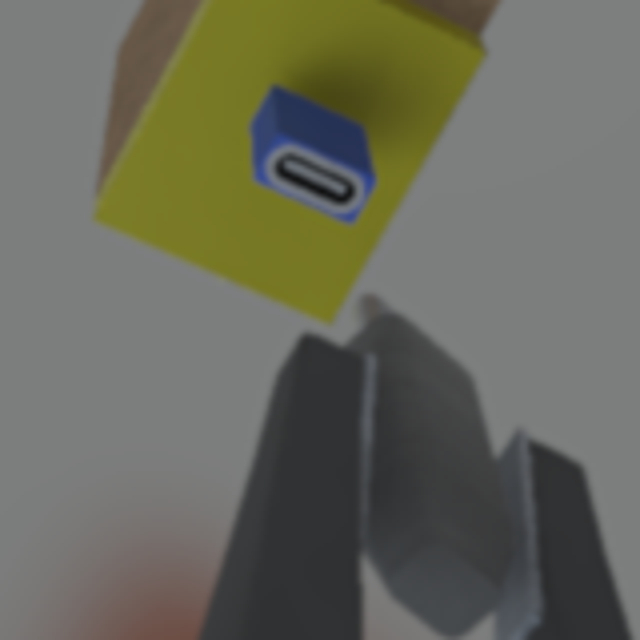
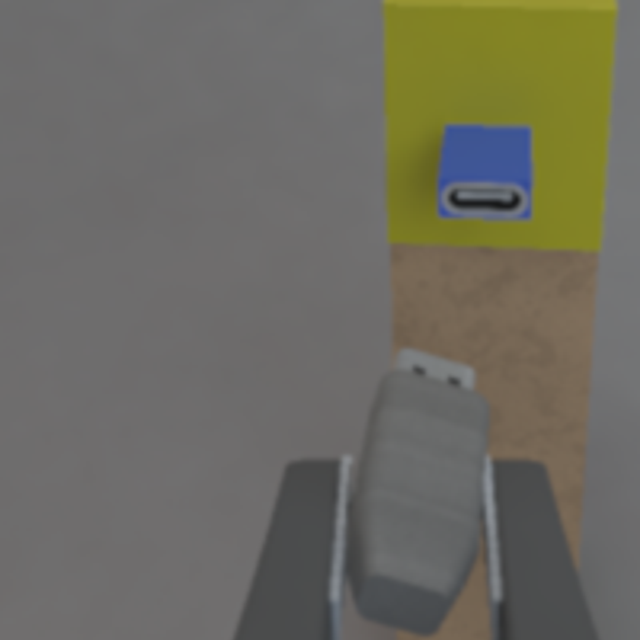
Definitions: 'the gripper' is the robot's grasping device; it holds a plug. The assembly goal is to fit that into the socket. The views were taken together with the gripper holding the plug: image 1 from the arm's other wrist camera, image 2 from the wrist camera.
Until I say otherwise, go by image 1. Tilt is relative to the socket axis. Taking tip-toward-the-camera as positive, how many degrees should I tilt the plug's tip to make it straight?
-3 degrees

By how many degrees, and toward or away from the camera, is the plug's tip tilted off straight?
3 degrees, toward the camera.

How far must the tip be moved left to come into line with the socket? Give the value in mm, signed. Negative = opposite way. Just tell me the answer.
4.4

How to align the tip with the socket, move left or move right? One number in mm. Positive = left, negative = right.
4.4

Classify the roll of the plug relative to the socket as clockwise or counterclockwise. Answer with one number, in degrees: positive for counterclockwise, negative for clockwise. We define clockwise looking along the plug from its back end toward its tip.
-17

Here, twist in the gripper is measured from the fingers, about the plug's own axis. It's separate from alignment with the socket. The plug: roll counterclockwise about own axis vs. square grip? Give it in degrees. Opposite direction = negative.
-17

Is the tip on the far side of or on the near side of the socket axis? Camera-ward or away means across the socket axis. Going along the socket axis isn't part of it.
Far side
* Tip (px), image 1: (392, 326)
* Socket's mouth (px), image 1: (315, 179)
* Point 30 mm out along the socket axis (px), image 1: (337, 330)
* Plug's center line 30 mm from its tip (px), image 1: (440, 572)
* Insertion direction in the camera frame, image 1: [-0.13, -0.25, 0.96]
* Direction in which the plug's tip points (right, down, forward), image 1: [-0.13, -0.29, 0.95]
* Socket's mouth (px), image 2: (484, 199)
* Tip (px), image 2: (435, 365)
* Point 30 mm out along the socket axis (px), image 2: (475, 355)
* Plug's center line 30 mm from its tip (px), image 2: (404, 587)
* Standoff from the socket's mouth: 29.4 mm
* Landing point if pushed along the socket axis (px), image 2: (450, 212)
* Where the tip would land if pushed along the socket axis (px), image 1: (361, 179)

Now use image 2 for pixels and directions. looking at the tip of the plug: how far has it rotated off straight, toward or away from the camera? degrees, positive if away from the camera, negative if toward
+2°

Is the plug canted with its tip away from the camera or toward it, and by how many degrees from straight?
Tip away from the camera, 2°
